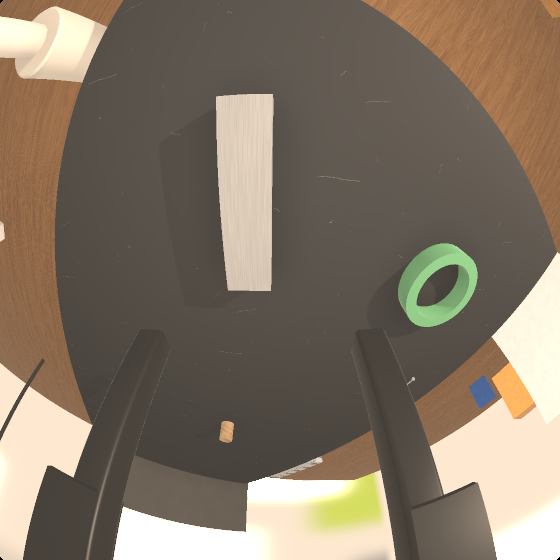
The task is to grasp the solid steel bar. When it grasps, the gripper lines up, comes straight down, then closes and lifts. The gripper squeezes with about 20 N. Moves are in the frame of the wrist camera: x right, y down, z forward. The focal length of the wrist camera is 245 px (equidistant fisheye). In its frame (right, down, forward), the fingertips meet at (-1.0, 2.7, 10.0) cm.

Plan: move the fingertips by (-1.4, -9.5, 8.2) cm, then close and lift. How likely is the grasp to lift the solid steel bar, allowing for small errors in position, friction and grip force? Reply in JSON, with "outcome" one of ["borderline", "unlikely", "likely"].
{"outcome": "borderline"}

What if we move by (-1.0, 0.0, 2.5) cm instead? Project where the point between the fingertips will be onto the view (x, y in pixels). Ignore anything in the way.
(242, 331)

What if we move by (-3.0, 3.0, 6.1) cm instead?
(223, 361)

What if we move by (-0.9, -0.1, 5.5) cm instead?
(251, 320)

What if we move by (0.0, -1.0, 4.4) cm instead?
(263, 308)

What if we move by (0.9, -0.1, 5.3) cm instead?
(279, 320)

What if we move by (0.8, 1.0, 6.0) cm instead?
(277, 335)

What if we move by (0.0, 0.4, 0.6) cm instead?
(258, 348)

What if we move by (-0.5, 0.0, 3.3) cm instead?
(253, 328)
